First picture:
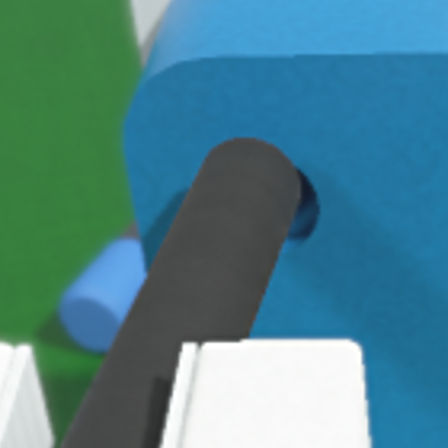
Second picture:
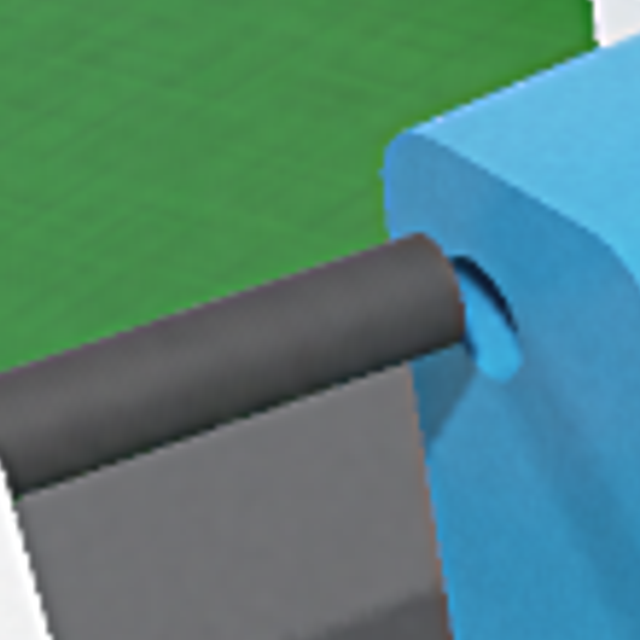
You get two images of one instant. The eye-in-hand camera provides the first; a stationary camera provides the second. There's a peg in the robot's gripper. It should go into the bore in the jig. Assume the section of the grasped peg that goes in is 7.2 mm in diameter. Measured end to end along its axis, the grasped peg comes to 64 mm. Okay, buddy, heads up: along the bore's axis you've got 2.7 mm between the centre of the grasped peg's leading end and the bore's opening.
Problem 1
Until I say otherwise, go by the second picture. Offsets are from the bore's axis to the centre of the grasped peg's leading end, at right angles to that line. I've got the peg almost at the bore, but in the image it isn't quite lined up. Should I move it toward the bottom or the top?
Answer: bottom
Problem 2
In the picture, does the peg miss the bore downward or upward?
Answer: It misses upward in the picture.
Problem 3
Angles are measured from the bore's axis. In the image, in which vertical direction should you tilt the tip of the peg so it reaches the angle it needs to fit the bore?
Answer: Up
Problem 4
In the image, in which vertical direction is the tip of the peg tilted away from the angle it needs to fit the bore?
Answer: Down
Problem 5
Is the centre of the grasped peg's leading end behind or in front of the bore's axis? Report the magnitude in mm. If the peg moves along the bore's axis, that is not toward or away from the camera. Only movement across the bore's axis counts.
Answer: In front, 1 mm
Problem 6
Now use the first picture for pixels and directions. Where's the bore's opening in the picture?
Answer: [262, 205]
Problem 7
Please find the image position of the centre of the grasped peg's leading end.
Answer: [250, 185]
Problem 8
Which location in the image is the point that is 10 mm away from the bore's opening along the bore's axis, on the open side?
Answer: [247, 274]
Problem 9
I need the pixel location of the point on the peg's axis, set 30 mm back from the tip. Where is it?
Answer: [156, 399]
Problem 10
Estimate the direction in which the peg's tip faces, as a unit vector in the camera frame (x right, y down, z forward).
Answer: [0.03, -0.57, 0.82]
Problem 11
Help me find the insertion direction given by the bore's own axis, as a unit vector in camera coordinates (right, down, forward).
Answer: [-0.04, -0.62, 0.79]
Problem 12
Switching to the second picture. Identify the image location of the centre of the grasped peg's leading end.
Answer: [434, 289]
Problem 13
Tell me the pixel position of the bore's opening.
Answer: [480, 317]
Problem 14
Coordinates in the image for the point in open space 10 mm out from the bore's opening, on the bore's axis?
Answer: [340, 381]
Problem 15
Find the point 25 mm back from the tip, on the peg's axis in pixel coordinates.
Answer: [54, 419]
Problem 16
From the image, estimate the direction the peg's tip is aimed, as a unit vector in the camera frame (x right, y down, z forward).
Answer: [0.79, -0.29, 0.54]
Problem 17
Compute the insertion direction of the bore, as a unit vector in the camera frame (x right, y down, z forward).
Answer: [0.75, -0.37, 0.56]
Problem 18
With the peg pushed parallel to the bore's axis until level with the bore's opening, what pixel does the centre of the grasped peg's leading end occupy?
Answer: [471, 272]
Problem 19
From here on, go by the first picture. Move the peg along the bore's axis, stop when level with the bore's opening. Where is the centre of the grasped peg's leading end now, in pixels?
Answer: [254, 167]
